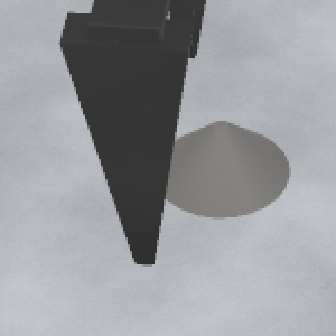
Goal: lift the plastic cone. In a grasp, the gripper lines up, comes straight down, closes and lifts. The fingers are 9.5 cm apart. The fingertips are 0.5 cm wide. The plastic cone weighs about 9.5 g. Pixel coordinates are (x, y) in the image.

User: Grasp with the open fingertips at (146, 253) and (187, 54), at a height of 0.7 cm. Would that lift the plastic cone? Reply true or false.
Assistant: false
